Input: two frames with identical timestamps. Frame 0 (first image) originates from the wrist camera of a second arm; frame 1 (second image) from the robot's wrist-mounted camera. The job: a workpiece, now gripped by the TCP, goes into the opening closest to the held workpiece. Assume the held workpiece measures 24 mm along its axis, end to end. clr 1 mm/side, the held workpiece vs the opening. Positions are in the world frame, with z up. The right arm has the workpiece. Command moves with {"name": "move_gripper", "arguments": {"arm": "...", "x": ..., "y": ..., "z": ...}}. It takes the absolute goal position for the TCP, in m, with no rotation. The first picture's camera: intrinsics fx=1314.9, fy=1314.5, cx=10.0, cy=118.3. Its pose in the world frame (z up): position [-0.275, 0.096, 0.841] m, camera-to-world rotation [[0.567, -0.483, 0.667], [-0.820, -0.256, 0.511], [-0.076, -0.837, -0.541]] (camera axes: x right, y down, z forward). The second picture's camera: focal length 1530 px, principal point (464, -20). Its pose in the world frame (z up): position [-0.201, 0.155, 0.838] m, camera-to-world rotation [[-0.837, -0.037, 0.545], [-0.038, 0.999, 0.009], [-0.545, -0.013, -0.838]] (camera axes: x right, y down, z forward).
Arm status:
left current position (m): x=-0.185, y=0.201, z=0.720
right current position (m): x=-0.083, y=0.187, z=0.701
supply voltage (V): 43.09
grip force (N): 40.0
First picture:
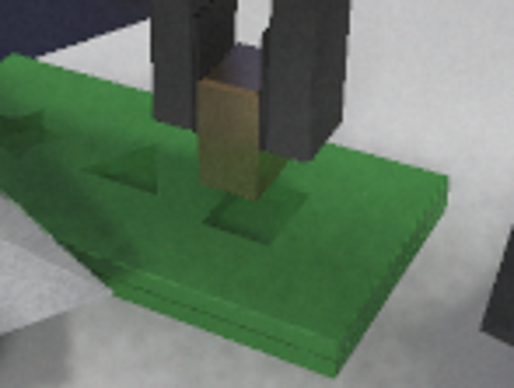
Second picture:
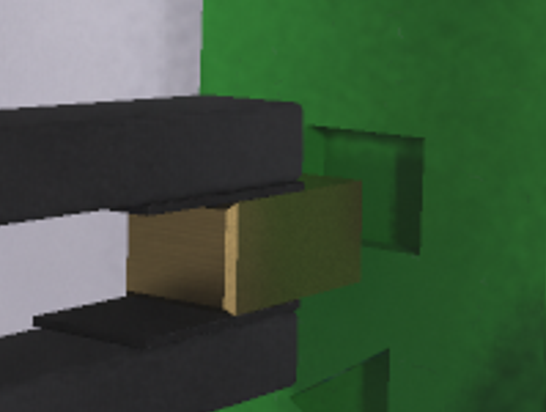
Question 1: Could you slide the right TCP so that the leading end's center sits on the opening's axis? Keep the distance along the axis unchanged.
{"name": "move_gripper", "arguments": {"arm": "right", "x": -0.087, "y": 0.183, "z": 0.701}}

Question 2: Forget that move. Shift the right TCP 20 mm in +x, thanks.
{"name": "move_gripper", "arguments": {"arm": "right", "x": -0.063, "y": 0.187, "z": 0.701}}

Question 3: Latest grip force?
40.0 N
